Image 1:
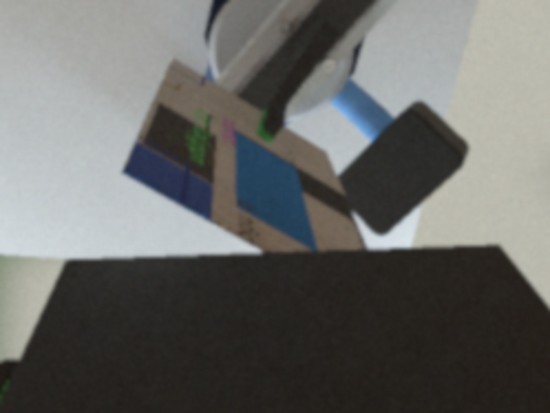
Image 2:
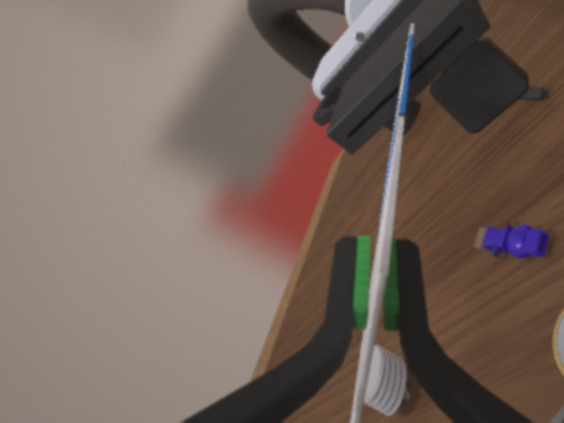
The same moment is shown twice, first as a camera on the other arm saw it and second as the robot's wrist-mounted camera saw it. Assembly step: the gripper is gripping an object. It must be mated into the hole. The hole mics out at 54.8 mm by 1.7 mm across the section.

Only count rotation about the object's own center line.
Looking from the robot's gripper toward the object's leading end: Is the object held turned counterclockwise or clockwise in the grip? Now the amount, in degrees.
6 deg clockwise

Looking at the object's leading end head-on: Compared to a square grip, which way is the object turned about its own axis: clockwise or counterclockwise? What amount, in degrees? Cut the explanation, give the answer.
6 deg counterclockwise

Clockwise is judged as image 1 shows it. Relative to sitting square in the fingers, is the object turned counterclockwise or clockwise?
counterclockwise

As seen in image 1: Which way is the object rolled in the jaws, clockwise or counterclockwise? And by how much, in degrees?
6 deg counterclockwise
